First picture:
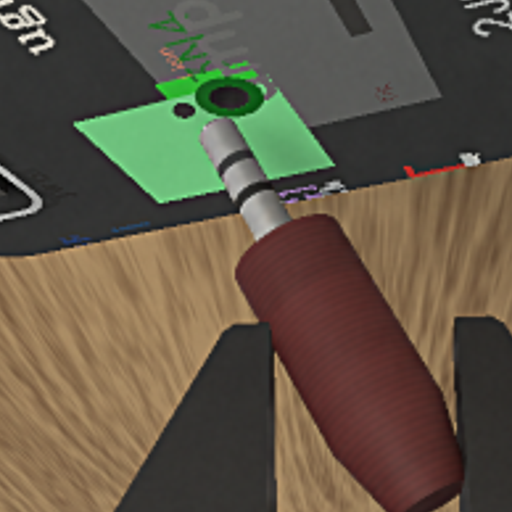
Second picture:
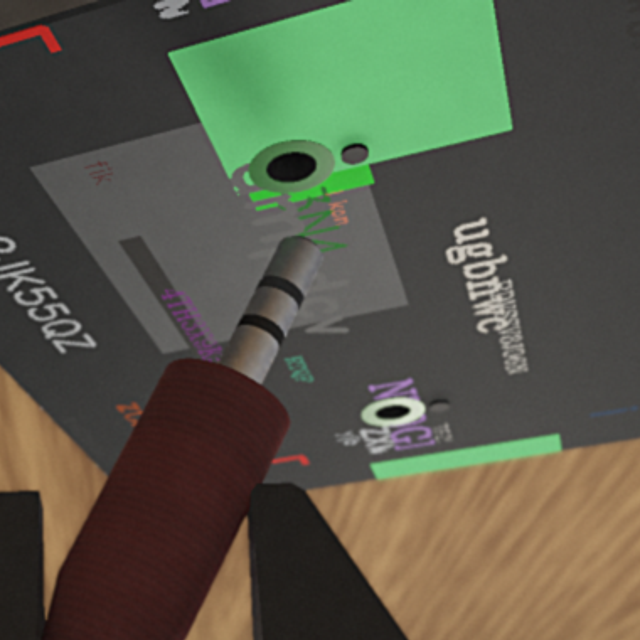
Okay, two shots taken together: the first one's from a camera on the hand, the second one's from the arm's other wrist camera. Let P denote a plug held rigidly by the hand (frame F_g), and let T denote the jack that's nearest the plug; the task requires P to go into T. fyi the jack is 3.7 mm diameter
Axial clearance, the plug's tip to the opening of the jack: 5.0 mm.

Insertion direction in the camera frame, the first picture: [-0.01, -0.93, 0.38]
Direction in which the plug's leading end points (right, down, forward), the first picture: [-0.46, -0.81, 0.37]
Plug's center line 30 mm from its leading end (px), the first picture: (381, 412)
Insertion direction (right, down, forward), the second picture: [-0.01, -0.93, 0.38]
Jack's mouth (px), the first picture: (229, 97)
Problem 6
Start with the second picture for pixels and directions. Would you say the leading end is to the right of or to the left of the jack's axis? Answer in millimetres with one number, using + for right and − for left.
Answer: 0.4
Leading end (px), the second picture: (304, 246)
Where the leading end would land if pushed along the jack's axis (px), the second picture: (299, 190)
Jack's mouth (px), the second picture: (291, 167)
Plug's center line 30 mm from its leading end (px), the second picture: (128, 592)
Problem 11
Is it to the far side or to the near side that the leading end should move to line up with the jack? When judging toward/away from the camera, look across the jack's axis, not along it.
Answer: Near side
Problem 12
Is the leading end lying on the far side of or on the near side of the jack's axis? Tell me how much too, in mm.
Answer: Far side, 3.0 mm
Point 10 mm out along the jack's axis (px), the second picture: (301, 283)
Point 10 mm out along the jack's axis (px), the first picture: (227, 193)
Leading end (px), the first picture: (214, 127)
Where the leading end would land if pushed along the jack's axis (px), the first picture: (215, 79)
